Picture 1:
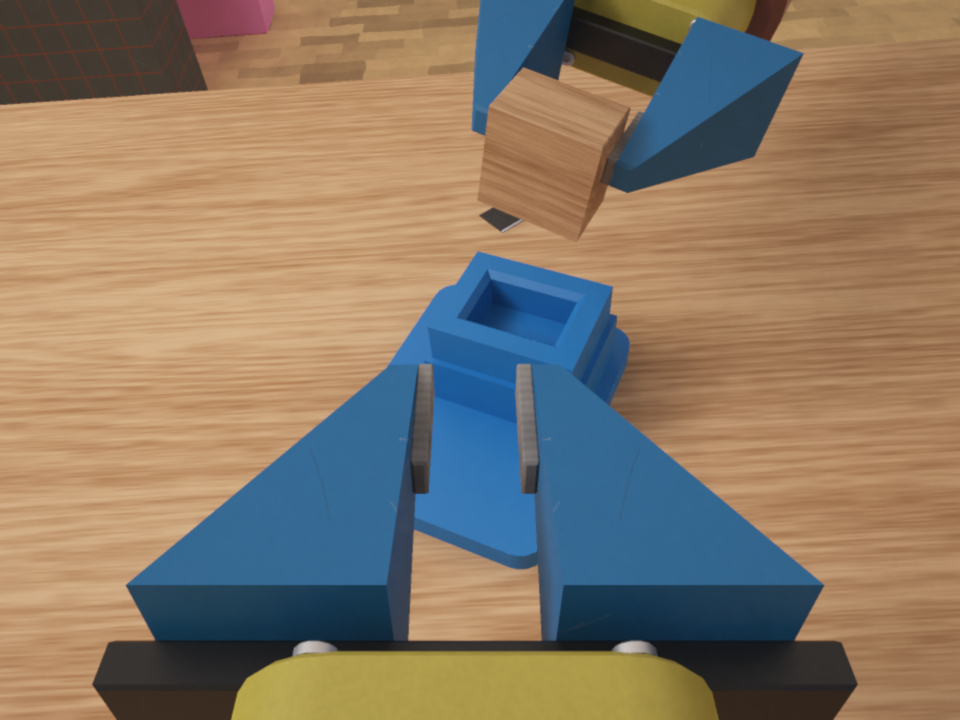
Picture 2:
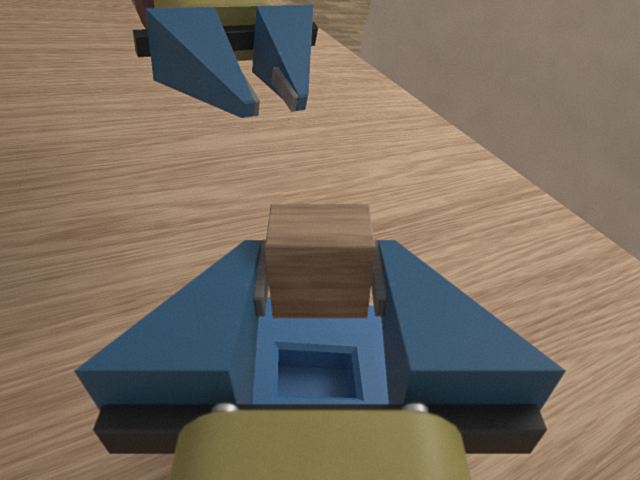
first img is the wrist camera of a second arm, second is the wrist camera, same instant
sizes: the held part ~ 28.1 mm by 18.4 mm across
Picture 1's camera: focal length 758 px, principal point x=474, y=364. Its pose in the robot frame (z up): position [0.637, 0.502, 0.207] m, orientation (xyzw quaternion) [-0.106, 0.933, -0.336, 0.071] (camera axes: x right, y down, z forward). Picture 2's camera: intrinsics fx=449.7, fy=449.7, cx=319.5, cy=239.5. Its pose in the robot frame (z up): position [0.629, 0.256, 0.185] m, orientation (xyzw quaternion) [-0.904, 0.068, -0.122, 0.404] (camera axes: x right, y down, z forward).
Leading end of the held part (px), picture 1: x=540, y=201
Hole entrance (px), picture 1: x=521, y=306
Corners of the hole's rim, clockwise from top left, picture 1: x=490, y=274, x=577, y=297, x=554, y=341, x=465, y=315
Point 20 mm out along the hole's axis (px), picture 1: x=520, y=257
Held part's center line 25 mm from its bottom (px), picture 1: x=558, y=120
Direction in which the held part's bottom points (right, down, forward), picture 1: [-0.09, 0.59, 0.80]
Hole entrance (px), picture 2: x=317, y=370
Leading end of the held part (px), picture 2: x=320, y=295
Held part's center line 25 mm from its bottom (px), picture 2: x=320, y=234
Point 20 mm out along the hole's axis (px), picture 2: x=326, y=337
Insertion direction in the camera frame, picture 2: [-0.17, 0.75, 0.64]
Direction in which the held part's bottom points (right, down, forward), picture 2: [0.00, 0.75, 0.66]
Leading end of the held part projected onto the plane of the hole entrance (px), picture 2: x=301, y=369
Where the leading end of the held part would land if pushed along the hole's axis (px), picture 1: x=539, y=311

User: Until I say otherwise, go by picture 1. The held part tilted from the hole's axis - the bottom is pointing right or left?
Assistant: Left

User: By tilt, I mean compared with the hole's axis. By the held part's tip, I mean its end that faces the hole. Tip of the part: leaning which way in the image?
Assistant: Left

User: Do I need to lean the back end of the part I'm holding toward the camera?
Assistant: No.

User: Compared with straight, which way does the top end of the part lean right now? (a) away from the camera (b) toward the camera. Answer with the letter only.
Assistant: b

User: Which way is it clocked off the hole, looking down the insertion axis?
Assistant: Clockwise

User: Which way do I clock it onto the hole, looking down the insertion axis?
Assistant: Counterclockwise

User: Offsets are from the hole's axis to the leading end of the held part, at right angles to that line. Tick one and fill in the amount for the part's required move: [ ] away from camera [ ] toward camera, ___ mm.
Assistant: Away from camera, 2.0 mm

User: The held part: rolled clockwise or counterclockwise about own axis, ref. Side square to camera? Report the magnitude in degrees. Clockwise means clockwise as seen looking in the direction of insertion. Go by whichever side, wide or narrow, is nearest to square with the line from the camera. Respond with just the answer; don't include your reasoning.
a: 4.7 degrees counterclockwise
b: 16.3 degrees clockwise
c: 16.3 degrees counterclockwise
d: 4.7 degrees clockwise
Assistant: b
